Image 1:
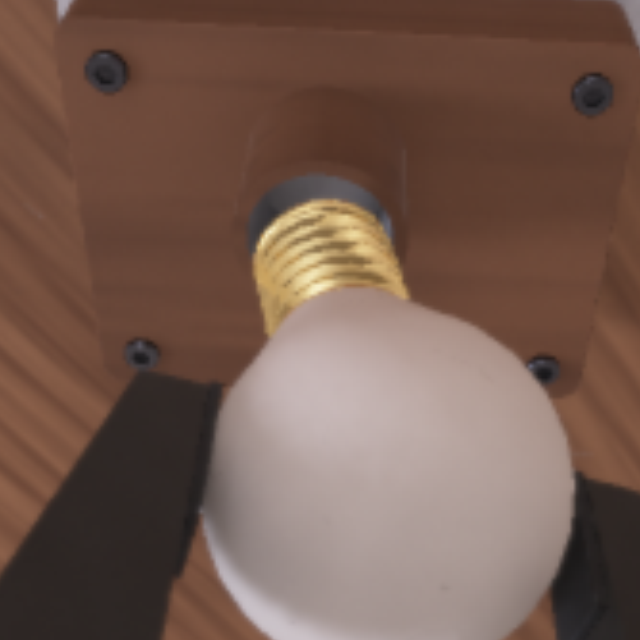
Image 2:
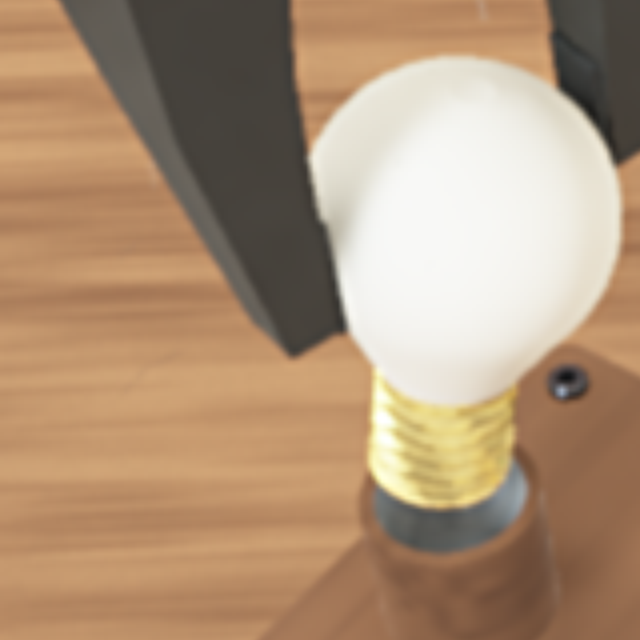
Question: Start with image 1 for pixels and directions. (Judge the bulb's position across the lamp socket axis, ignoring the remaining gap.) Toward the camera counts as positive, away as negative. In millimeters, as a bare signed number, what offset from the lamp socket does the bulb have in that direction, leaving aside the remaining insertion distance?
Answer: 1

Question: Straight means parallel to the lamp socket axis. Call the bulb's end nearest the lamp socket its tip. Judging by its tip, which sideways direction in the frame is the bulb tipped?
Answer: Left

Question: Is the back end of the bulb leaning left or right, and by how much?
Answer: Right, 13°

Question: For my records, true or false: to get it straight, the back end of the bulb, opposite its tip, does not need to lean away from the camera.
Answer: True
